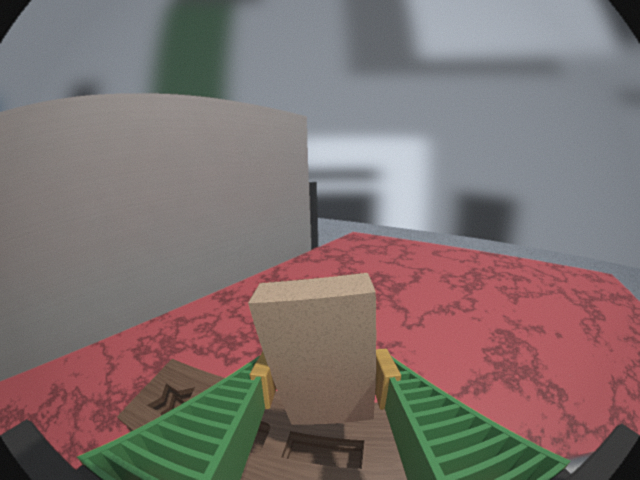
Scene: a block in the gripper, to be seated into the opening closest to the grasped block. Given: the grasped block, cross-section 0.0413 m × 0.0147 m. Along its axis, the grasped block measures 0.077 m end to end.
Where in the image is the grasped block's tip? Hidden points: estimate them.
[332, 412]
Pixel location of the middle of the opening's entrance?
[323, 450]
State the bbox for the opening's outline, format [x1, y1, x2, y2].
[281, 430, 364, 468]
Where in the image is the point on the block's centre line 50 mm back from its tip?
[320, 346]
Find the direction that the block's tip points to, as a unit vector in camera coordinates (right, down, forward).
[0.12, 0.96, 0.26]
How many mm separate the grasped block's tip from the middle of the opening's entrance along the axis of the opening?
37 mm
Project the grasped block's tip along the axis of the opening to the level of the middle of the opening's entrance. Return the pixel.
[331, 440]
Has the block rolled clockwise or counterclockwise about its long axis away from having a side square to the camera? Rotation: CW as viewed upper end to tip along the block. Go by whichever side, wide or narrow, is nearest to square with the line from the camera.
clockwise
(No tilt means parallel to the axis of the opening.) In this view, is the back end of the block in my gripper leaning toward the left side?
Yes
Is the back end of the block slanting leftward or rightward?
It slants leftward.
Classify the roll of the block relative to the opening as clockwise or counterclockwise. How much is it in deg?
counterclockwise, 9°
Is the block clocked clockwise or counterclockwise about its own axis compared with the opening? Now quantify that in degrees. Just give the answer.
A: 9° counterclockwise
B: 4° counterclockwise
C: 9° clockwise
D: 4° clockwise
A
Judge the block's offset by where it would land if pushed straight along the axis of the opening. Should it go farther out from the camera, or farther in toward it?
Farther in toward the camera, 8 mm.
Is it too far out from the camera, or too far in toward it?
Too far out from the camera, 8 mm.
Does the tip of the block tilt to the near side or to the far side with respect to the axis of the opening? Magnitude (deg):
near side, 1°
